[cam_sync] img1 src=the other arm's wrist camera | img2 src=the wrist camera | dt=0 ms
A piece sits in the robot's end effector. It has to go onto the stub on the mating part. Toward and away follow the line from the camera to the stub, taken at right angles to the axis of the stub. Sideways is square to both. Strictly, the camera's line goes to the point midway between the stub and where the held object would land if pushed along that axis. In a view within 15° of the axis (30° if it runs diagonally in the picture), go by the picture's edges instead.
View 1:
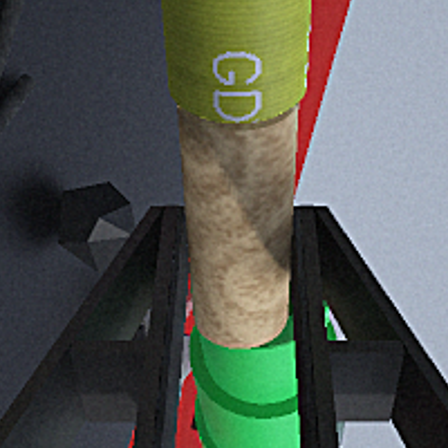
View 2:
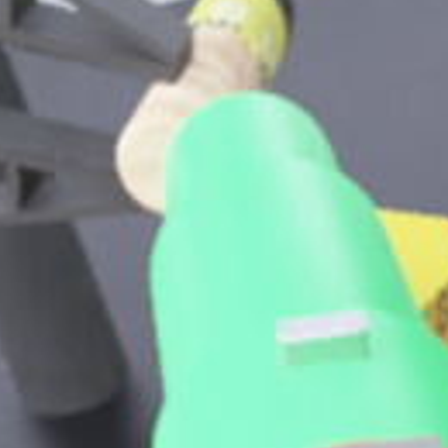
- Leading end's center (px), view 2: (249, 183)
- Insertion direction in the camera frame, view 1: [0.00, -0.71, -0.71]
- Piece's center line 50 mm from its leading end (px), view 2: (307, 402)
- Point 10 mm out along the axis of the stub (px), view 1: (241, 361)
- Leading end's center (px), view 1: (261, 283)
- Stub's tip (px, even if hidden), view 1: (240, 317)
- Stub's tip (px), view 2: (166, 170)
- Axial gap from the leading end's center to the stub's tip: 5.2 mm
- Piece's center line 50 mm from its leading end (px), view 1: (264, 393)

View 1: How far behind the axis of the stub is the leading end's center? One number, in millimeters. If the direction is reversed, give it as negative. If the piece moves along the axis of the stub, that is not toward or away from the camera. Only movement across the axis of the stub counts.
12.0

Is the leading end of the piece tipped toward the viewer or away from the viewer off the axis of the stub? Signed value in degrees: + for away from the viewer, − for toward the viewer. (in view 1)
-17

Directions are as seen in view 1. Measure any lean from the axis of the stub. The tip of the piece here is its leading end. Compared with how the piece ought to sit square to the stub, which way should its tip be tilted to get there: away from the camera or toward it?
Away from the camera
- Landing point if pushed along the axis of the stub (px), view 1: (261, 259)
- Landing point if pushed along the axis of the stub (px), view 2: (256, 167)

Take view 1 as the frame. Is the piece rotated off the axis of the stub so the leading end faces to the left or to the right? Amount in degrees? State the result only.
Left, 2°
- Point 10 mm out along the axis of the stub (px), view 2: (148, 202)

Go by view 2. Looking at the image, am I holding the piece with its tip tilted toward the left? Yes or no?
Yes

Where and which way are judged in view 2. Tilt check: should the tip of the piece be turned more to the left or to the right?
right
